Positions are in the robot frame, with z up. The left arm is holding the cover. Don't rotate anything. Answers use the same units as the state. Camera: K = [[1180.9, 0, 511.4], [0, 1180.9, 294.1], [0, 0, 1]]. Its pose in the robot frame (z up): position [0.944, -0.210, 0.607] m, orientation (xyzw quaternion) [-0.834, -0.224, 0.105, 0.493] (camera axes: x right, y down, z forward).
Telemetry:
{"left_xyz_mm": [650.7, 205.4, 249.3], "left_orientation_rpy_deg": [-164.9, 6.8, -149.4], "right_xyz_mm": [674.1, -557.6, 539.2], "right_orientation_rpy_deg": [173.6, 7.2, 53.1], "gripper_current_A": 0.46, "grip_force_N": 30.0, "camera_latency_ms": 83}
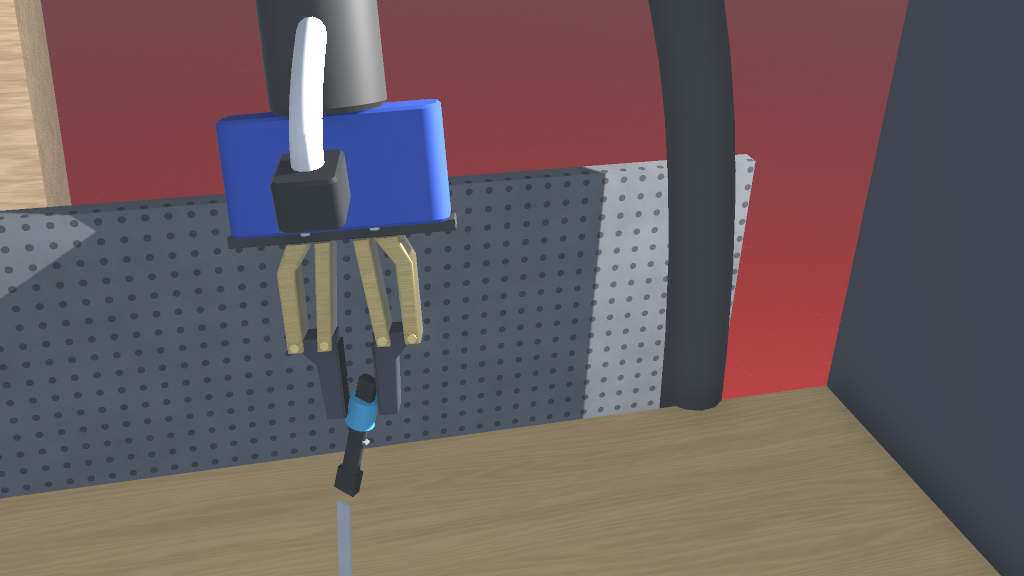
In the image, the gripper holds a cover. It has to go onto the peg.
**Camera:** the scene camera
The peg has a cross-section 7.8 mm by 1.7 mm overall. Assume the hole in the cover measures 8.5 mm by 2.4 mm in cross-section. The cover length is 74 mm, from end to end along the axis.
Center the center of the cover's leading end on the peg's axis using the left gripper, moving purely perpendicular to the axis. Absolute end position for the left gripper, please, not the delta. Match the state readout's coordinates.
[650.7, 202.2, 249.3]
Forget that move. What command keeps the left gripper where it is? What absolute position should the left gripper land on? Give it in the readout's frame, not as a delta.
[650.7, 205.4, 249.3]
